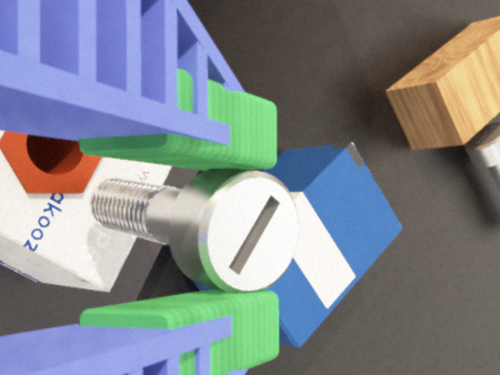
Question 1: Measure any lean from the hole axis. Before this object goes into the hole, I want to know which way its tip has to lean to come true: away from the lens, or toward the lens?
Away from the lens

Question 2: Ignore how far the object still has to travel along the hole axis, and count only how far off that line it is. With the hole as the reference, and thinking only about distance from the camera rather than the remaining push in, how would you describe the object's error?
Further from the camera than the target

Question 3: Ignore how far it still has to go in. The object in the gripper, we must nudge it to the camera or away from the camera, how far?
To the camera, 7 mm.

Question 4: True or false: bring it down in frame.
False

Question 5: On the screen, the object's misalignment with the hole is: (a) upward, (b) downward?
(b) downward

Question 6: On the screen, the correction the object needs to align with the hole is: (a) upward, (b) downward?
(a) upward

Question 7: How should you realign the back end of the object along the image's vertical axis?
Tilt it up

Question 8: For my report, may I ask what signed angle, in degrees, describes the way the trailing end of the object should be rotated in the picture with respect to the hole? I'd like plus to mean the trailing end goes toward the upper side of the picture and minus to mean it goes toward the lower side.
+8°

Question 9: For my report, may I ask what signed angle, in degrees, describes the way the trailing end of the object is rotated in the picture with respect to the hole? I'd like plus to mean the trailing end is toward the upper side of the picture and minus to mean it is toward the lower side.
-8°
